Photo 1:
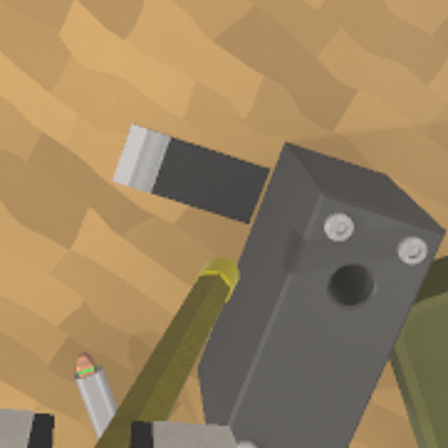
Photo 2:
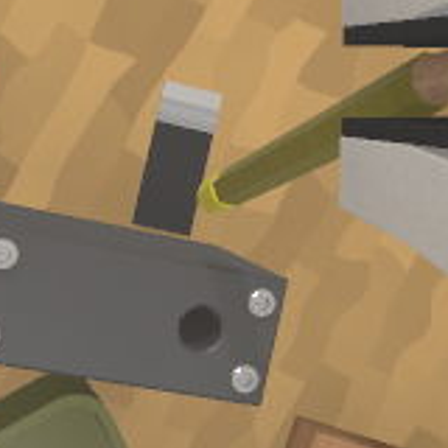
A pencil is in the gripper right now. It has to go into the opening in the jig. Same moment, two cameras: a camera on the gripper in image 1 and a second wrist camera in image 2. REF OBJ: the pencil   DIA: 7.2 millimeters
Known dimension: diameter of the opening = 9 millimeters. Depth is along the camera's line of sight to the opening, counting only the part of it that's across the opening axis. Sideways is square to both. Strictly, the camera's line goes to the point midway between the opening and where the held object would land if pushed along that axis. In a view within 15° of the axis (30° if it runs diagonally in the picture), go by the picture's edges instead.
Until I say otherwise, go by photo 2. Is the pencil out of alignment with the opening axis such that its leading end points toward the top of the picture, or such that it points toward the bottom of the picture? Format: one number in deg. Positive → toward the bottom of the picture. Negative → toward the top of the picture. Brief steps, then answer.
Leading end at (213, 196)
50 mm back along its center line: (316, 142)
If it were straight, that would be at (323, 234)
The difference has a component of 77.5 px toward the top of the picture
At about 6.58 px/mm, that's 77.5 / 6.58 = 11.8 mm
Its tail end leans asin(11.8 / 50) = 14° that way, so its leading end points toward the bottom of the picture
So: 14
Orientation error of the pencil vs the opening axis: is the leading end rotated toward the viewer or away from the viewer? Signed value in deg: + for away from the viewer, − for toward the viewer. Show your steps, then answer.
Leading end at (213, 196)
50 mm back along its center line: (316, 142)
If it were straight, that would be at (323, 234)
The difference has a component of 42.9 px toward the viewer
At about 6.12 px/mm, that's 42.9 / 6.12 = 7.0 mm
Its tail end leans asin(7.0 / 50) = 8° that way, so its leading end points away from the viewer
So: 8
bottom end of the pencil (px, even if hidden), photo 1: (221, 272)
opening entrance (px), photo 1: (352, 286)
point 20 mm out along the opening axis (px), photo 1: (378, 328)
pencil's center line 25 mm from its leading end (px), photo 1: (195, 320)
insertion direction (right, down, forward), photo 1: [0.00, -0.29, 0.96]
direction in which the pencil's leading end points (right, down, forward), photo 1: [0.27, -0.26, 0.93]
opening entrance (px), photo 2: (201, 329)
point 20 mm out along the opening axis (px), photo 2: (236, 355)
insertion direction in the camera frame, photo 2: [-0.26, -0.03, 0.97]
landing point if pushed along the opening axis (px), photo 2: (209, 195)
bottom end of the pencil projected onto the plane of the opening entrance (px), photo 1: (220, 268)
